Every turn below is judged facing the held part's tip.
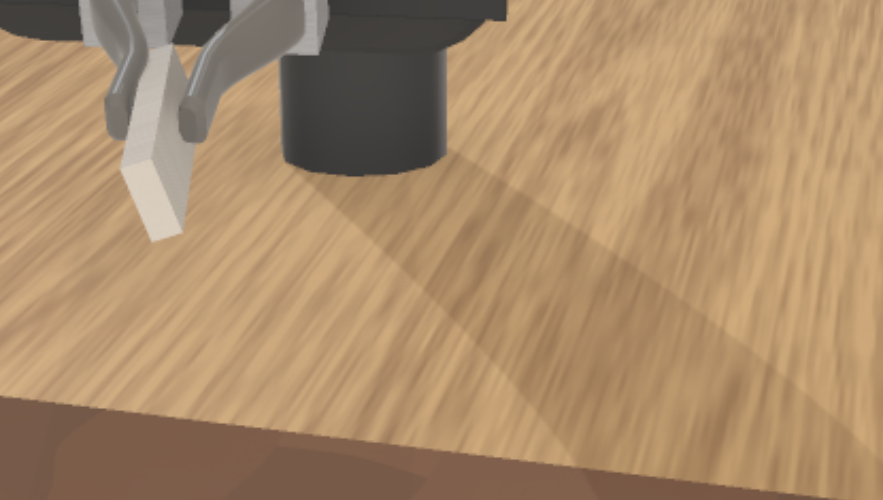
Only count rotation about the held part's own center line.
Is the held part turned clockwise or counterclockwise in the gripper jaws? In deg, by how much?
18 degrees counterclockwise
